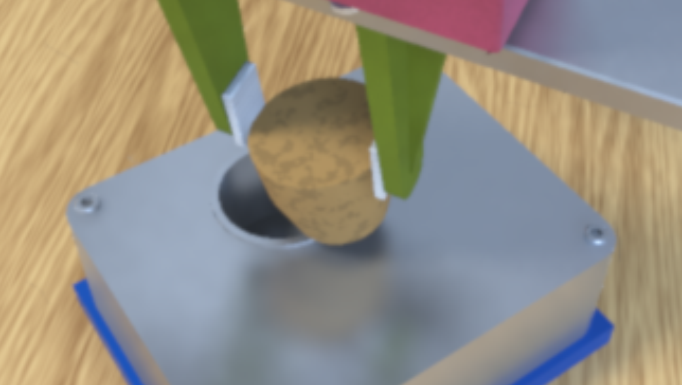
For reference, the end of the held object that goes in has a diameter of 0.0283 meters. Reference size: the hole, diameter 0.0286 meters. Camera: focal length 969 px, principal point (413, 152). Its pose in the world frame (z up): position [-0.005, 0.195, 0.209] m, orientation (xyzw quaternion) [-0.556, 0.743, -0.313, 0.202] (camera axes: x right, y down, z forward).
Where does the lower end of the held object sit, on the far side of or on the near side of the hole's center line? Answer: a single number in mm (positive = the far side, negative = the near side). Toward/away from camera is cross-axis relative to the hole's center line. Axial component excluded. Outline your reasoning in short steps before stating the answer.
Bottom at (341, 204), hole at (281, 190)
Gap along the axis ≈ 3.6 mm
Pushed straight in, it lands at (341, 215)
Its miss has a component of 28.0 px to the near side
Scale that way ≈ 3.34 px/mm
Offset = 28.0 / 3.34 = 8.4 mm
Final answer: -8.4
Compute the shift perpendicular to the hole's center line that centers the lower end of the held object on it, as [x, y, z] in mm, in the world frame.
[10.8, 11.3, 0.0]
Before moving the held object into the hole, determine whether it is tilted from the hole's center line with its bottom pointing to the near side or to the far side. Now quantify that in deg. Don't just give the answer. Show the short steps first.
If it were straight, the held object would be seen about 41° from end-on
It's seen about 39° from end-on
Its top leans 41 - 39 = 2° to the near side, so its bottom points to the far side
Final answer: far side, 2°
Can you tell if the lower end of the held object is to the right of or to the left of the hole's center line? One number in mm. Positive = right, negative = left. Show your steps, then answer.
Bottom at (341, 204), hole at (281, 190)
Gap along the axis ≈ 3.6 mm
Pushed straight in, it lands at (341, 215)
Its miss has a component of 58.8 px right
Scale that way ≈ 4.44 px/mm
Offset = 58.8 / 4.44 = 13.2 mm
Final answer: +13.2
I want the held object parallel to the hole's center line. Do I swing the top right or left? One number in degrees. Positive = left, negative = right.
-9
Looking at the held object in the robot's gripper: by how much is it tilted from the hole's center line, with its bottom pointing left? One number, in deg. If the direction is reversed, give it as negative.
-9
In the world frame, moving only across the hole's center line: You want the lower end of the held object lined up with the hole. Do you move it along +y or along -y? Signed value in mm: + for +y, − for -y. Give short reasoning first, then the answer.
Move right ≈ -13.3 mm, along [-0.20, -0.98, 0.00]
Move to the far side ≈ 8.4 mm, along [0.98, -0.20, 0.00]
y: -13.3 × -0.98 + 8.4 × -0.2 = 11.4 mm
Final answer: +11.4
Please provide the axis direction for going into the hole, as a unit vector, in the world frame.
[0.00, 0.00, -1.00]
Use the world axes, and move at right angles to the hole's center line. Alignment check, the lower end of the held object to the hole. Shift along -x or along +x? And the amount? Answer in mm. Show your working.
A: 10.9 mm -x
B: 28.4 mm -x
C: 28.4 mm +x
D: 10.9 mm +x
Move right ≈ -13.3 mm, along [-0.20, -0.98, 0.00]
Move to the far side ≈ 8.4 mm, along [0.98, -0.20, 0.00]
x: -13.3 × -0.2 + 8.4 × 0.98 = 10.9 mm
Final answer: D
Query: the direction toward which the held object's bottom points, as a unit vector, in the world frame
[0.00, -0.17, -0.99]
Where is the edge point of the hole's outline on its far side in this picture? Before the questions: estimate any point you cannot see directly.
(280, 145)
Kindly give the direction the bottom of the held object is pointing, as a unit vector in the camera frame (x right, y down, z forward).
[0.11, 0.65, 0.75]
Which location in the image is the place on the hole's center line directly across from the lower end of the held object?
(280, 179)
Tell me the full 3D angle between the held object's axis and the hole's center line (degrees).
10°
